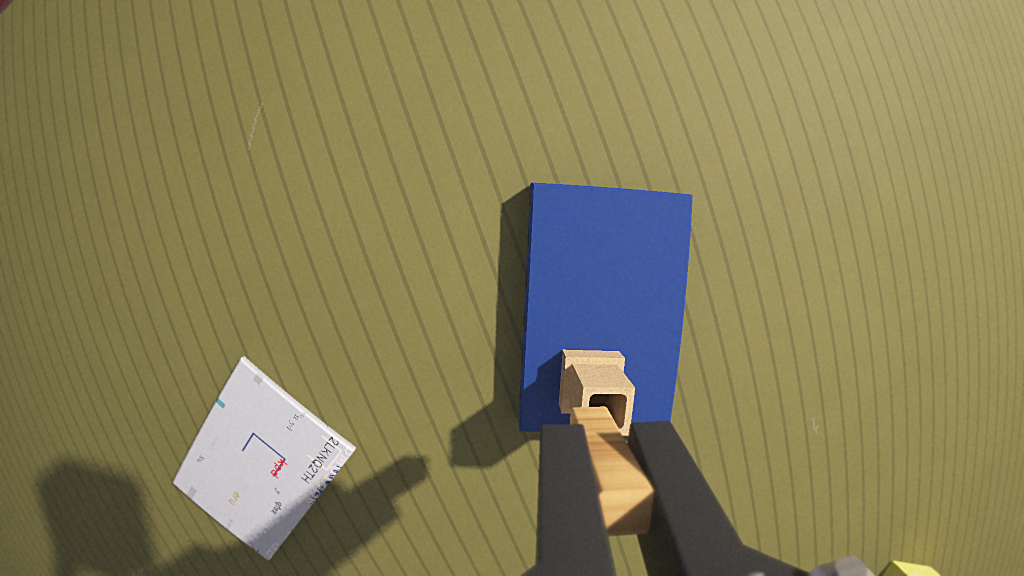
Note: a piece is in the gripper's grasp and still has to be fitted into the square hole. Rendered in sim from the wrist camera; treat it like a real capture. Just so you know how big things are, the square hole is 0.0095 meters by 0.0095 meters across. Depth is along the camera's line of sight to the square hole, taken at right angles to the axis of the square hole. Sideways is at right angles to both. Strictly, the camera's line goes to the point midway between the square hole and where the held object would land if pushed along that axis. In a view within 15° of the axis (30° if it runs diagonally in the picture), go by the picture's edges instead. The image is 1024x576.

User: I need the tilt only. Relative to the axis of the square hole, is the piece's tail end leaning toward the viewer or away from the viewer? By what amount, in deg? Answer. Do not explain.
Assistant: 3° toward
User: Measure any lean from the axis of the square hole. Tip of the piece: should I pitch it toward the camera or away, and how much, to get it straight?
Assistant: Toward, 3°
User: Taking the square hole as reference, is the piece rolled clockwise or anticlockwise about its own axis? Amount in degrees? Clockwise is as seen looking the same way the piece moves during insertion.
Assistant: 3° anticlockwise
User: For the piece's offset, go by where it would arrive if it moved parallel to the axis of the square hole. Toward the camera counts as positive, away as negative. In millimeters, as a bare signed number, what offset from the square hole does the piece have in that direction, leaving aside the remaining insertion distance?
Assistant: 4.5
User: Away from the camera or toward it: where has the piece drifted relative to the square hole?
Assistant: Toward it
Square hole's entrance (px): [607, 412]
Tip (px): [588, 424]
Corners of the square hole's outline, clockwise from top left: [589, 393], [627, 394], [623, 429], [586, 429]
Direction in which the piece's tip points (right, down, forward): [0.00, -0.10, 1.00]
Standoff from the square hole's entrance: 11.3 mm
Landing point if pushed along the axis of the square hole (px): [580, 406]
